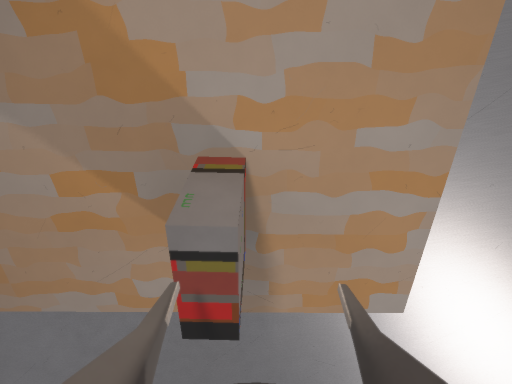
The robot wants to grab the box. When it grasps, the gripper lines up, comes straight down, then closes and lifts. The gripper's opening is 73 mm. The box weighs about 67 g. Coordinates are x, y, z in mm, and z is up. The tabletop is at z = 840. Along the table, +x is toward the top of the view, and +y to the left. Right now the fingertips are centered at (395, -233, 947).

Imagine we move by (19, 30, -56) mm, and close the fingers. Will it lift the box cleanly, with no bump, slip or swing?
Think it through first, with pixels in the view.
Open fingertips: (146, 190) and (269, 191)
Their height above the table: 50 mm
Way in: clear.
The fingers overlap it by 38 mm from their tips.
Width at the pads: 34 mm
Once gripped, the pads press on it head-on.
Weight: about 67 g
Center of mass: (216, 240), 43 mm horizontally from the middle of where it's gripped
The pads can hold that.
Answer: Yes.

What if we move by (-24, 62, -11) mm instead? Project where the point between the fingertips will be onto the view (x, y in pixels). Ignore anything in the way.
(142, 301)

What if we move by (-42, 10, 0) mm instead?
(240, 343)

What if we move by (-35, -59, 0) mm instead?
(372, 336)

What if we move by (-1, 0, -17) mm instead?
(258, 261)
